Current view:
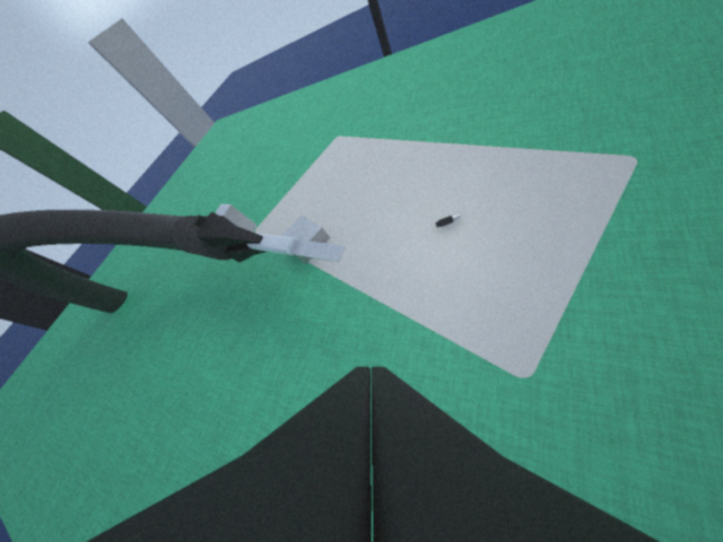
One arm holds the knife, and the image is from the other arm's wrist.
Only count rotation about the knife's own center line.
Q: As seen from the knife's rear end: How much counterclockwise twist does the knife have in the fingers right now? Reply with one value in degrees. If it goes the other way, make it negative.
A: -3.5
